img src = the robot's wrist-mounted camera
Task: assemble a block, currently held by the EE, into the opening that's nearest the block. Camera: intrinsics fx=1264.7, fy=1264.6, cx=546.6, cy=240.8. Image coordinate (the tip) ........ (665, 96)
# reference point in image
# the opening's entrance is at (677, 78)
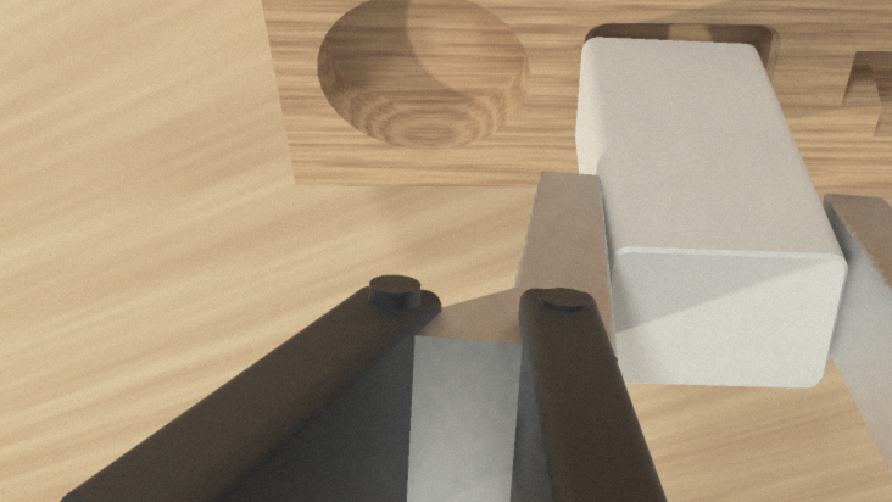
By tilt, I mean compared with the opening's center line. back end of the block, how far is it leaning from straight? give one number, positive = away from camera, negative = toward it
-18.0°
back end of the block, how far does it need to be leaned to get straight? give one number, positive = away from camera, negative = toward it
+18.0°
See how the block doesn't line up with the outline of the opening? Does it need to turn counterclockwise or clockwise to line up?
counterclockwise
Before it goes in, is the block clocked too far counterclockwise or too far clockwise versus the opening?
clockwise
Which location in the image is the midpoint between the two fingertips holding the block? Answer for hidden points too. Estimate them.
(705, 244)
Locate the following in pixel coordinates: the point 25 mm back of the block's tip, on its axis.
(683, 169)
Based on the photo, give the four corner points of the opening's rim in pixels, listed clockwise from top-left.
(592, 28), (776, 30), (756, 123), (585, 122)
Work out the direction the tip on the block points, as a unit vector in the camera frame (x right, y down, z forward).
[-0.03, -0.52, 0.85]
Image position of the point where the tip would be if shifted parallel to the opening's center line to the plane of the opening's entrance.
(663, 78)
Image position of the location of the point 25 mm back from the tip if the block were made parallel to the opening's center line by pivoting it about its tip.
(677, 211)
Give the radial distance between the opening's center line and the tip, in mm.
2.4
